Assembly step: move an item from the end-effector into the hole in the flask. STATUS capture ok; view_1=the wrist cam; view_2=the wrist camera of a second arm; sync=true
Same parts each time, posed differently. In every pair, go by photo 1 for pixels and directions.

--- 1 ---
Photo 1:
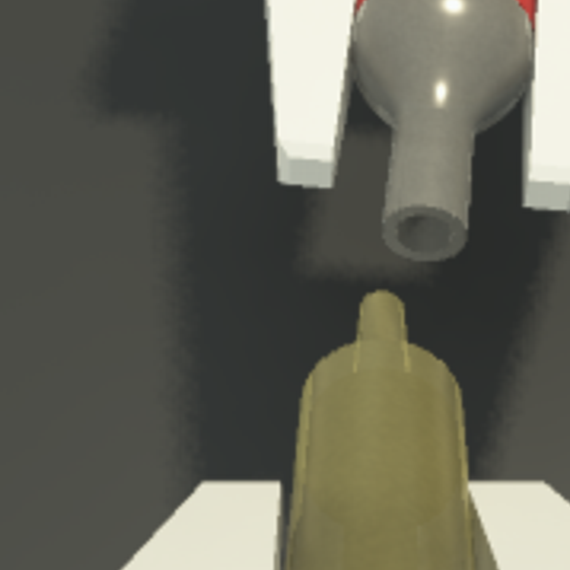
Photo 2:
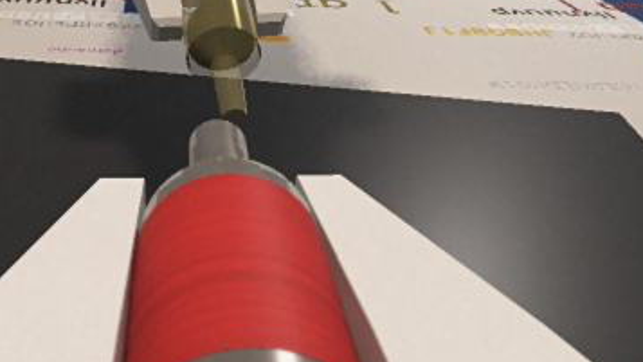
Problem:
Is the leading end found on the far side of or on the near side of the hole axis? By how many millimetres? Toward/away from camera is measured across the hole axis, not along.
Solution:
0 mm

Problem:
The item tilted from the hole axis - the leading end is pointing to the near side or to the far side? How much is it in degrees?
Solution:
far side, 21 degrees

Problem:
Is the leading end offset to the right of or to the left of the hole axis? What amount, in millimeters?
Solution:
left, 4 mm
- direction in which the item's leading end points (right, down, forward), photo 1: [0.02, -0.43, 0.90]

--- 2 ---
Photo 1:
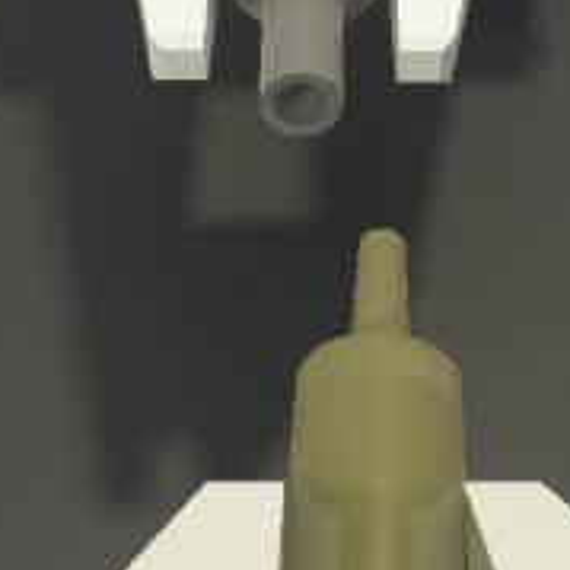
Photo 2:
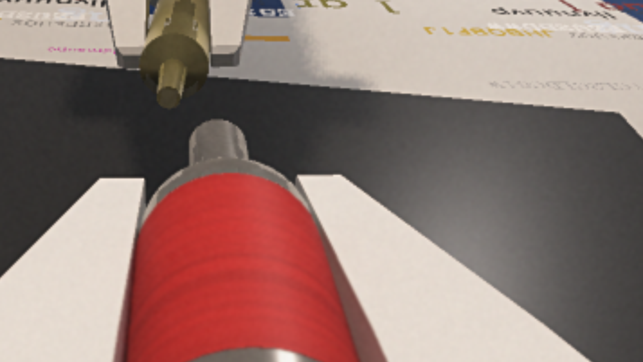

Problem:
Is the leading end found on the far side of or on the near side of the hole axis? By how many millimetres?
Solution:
0 mm

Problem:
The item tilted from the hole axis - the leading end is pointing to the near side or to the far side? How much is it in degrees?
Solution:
far side, 1 degree

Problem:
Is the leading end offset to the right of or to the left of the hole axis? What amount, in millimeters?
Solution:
right, 8 mm
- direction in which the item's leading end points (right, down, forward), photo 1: [0.03, -0.69, 0.72]

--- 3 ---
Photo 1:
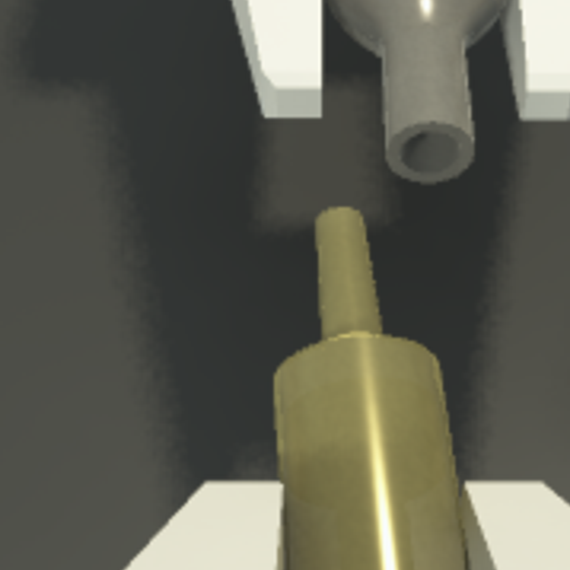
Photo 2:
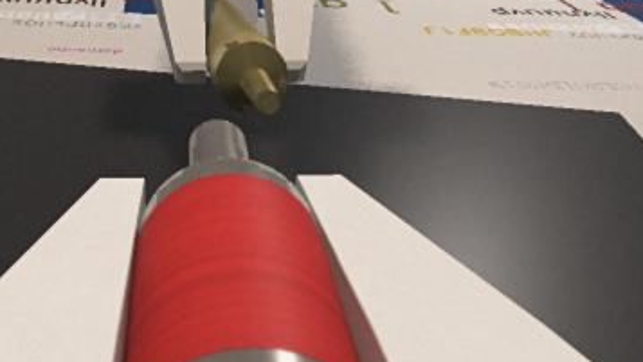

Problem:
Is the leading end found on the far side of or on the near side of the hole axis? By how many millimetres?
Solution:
near side, 4 mm

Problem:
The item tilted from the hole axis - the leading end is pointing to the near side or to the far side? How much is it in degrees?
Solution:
near side, 5 degrees

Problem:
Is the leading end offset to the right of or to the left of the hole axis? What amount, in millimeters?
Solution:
left, 9 mm
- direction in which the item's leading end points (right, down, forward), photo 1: [-0.10, -0.79, 0.61]

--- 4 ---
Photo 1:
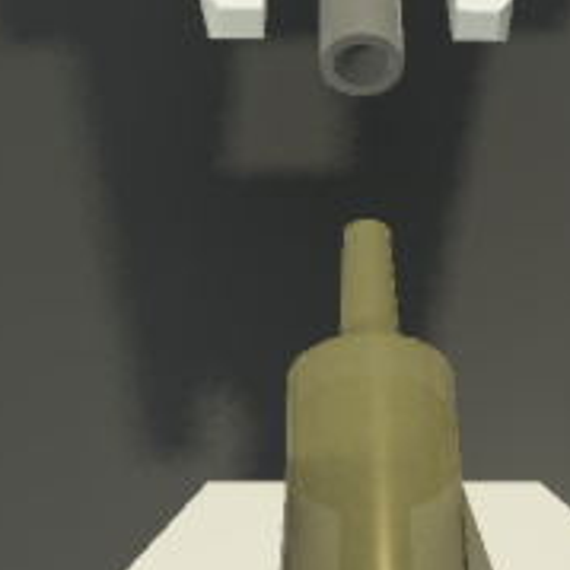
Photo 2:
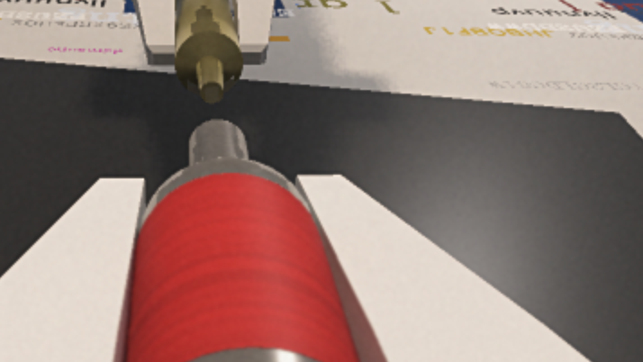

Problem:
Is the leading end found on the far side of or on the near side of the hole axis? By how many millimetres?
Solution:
0 mm

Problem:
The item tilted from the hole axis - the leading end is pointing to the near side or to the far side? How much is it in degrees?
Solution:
0 degrees

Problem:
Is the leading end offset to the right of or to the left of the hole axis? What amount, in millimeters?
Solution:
0 mm
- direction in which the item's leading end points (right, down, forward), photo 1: [-0.02, -0.73, 0.68]
